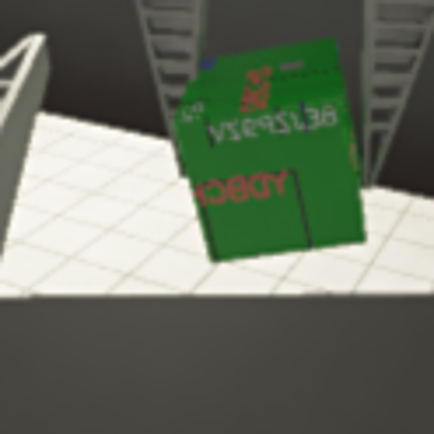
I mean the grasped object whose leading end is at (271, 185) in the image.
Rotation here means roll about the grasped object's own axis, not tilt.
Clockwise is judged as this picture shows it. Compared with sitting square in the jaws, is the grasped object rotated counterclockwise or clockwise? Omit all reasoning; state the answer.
Counterclockwise
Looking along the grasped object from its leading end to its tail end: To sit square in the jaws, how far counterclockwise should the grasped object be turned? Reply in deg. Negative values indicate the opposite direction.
-13.9
